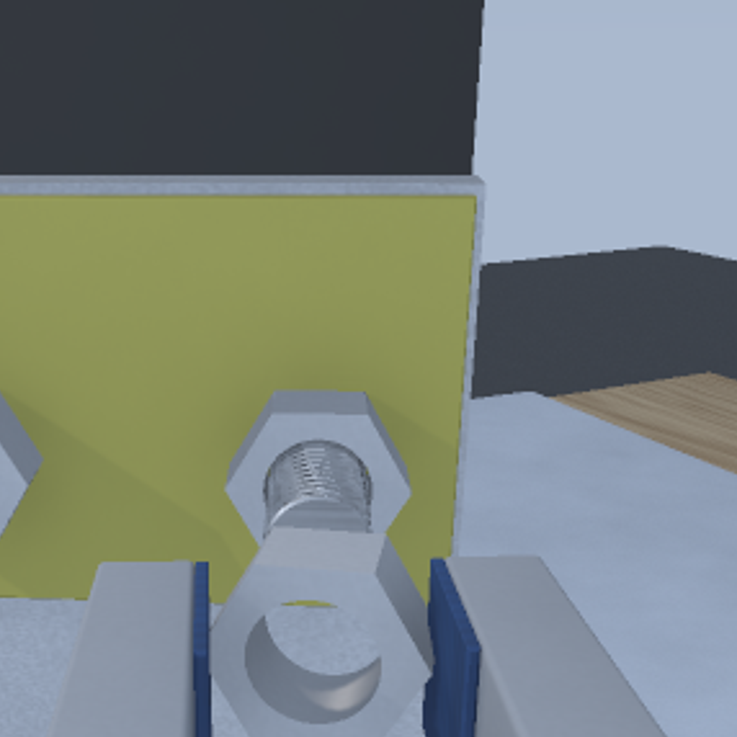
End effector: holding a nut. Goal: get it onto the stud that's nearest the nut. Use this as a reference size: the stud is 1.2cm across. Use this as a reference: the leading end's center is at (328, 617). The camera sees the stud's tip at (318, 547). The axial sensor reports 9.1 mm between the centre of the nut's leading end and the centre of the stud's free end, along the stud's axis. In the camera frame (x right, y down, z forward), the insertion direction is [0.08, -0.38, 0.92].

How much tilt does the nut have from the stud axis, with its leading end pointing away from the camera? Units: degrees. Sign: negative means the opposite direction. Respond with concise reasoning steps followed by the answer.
Leading end at (328, 617)
10 mm back along its center line: (312, 662)
If it were straight, that would be at (329, 664)
The difference has a component of 1.4 px towards the camera
At about 9.46 px/mm, that's 1.4 / 9.46 = 0.1 mm
Its rear end leans asin(0.1 / 10) = 1° that way, so its leading end points away from the camera
Answer: 1

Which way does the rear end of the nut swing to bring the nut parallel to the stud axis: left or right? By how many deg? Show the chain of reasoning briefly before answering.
Leading end at (328, 617)
10 mm back along its center line: (312, 662)
If it were straight, that would be at (329, 664)
The difference has a component of 16.8 px left
At about 10.7 px/mm, that's 16.8 / 10.7 = 1.6 mm
Its rear end leans asin(1.6 / 10) = 9° that way, so its leading end points right
Answer: right, 9°

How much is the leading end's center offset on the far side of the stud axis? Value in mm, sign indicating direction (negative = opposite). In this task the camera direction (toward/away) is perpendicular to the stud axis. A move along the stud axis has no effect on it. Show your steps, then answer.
Leading end at (328, 617), stud at (318, 547)
Gap along the axis ≈ 9.1 mm
Pushed straight on, it lands at (327, 580)
Its miss has a component of 33.1 px away from the camera
Scale that way ≈ 8.56 px/mm
Offset = 33.1 / 8.56 = 3.9 mm
Answer: 3.9

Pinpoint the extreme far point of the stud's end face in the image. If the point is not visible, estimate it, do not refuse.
(318, 596)

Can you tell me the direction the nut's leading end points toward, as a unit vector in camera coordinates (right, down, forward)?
[0.24, -0.36, 0.90]

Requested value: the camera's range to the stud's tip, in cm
13.6 cm

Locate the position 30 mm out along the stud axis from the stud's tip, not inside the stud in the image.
(318, 684)
